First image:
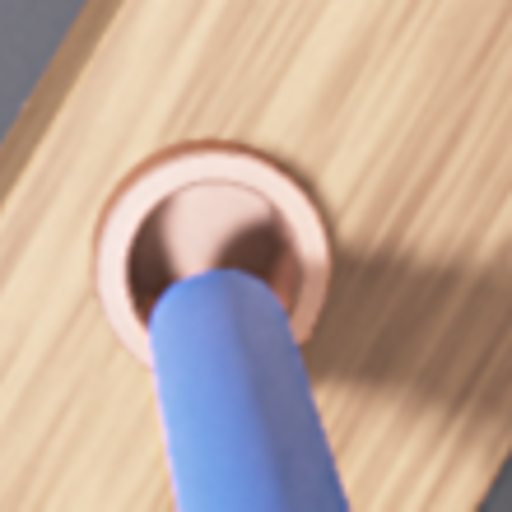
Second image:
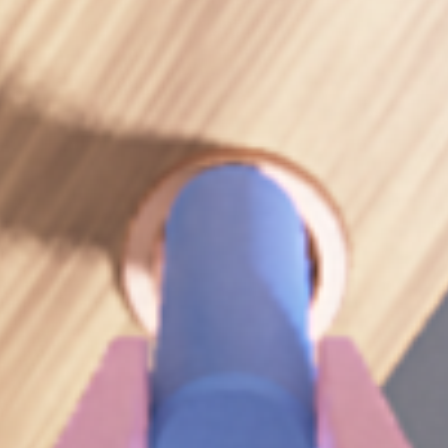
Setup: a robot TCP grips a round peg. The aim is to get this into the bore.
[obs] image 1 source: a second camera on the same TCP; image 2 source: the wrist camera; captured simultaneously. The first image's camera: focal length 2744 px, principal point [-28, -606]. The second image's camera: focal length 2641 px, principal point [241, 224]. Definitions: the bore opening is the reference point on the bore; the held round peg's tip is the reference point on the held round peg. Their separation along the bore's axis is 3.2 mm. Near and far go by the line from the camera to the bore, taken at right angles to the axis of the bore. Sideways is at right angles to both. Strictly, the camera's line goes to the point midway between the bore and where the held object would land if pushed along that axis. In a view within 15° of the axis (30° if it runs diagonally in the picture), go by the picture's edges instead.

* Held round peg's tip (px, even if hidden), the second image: [234, 229]
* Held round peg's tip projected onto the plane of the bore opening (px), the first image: [213, 323]
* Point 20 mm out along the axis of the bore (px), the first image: [252, 350]
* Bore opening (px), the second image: [235, 268]
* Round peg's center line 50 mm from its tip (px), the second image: [232, 413]
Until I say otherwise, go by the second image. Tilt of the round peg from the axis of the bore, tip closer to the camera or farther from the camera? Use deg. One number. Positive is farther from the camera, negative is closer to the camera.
+1
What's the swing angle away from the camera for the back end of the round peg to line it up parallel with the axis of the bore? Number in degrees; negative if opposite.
+1
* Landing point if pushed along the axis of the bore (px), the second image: [237, 219]
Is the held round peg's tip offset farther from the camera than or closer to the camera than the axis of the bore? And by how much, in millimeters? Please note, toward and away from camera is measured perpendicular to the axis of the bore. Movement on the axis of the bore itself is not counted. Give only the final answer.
Closer, 4.5 mm
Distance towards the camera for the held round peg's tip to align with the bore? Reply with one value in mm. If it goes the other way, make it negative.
-4.5
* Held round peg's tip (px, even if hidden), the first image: [219, 336]
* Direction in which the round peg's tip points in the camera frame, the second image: [0.00, -0.26, 0.97]
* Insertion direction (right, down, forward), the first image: [-0.06, 0.00, 1.00]
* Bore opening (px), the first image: [214, 270]
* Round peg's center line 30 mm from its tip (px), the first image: [255, 475]
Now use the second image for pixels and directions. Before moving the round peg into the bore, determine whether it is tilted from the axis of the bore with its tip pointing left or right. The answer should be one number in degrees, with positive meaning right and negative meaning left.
-4
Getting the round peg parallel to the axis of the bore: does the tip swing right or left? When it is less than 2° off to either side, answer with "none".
Right
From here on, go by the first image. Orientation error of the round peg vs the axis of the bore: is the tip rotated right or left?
Right
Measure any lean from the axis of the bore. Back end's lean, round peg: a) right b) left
b
